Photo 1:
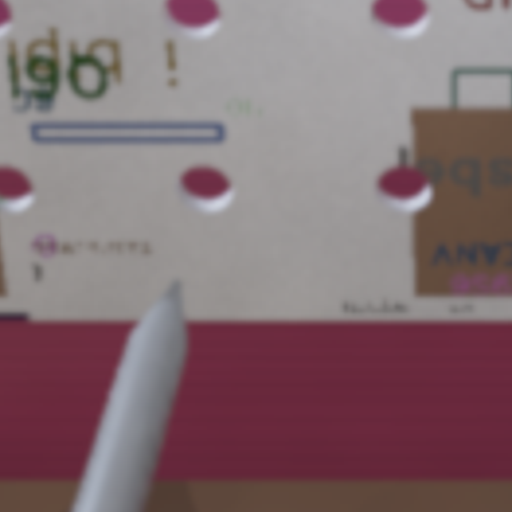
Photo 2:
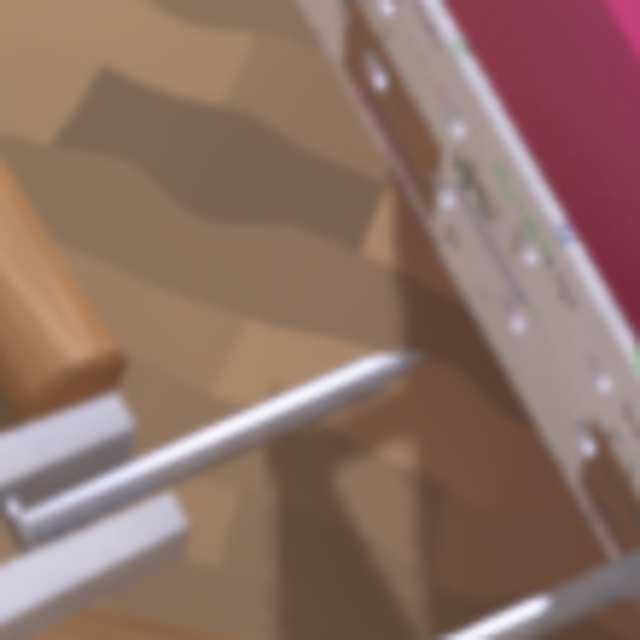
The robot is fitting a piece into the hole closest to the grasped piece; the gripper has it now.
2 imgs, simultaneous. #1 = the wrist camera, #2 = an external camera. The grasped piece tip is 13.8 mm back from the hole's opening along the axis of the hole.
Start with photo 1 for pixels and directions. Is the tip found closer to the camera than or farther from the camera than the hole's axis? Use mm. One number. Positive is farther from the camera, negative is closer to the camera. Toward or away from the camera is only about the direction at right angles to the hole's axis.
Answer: 0.1
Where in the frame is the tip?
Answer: (177, 282)
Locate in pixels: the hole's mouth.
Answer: (204, 189)
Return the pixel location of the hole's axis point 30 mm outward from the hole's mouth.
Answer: (136, 417)
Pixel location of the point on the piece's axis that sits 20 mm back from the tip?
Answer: (125, 457)
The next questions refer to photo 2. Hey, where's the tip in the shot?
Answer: (423, 353)
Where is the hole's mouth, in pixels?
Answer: (512, 312)
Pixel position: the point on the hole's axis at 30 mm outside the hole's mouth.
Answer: (319, 399)
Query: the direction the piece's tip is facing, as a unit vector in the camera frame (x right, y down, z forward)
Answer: [0.89, -0.42, 0.15]
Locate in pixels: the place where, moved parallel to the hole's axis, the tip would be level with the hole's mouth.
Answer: (512, 313)
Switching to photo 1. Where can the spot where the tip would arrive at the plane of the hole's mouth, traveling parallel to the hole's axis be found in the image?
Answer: (204, 190)
